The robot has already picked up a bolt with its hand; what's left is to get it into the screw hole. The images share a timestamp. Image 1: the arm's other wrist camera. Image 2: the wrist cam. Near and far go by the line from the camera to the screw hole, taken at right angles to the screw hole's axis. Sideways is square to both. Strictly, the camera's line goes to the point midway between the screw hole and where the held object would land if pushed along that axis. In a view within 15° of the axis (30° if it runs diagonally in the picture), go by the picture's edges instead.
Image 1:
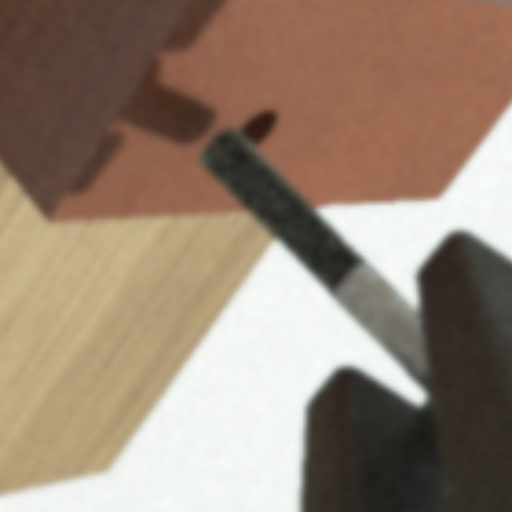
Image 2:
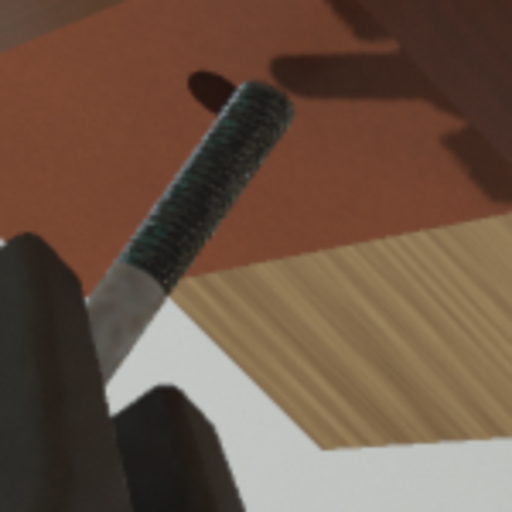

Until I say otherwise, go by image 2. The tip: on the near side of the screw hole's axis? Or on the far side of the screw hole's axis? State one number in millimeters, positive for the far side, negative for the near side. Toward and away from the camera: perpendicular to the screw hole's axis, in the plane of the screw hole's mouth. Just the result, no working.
-6.1

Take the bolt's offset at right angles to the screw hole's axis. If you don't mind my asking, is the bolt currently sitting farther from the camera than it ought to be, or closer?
closer

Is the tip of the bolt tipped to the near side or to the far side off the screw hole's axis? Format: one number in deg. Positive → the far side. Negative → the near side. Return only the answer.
-4.0

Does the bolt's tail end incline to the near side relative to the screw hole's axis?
no
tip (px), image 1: [218, 145]
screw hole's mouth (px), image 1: [255, 131]
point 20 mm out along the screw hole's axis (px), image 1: [415, 308]
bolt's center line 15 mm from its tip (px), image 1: [350, 279]
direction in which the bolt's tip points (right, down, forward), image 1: [-0.65, -0.65, 0.38]
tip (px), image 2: [269, 99]
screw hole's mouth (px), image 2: [217, 95]
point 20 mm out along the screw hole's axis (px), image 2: [59, 321]
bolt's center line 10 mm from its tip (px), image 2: [185, 217]
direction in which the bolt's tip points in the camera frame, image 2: [0.59, -0.73, 0.35]
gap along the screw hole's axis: 1.9 mm
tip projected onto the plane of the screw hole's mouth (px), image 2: [284, 77]
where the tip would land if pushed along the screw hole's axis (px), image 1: [203, 128]
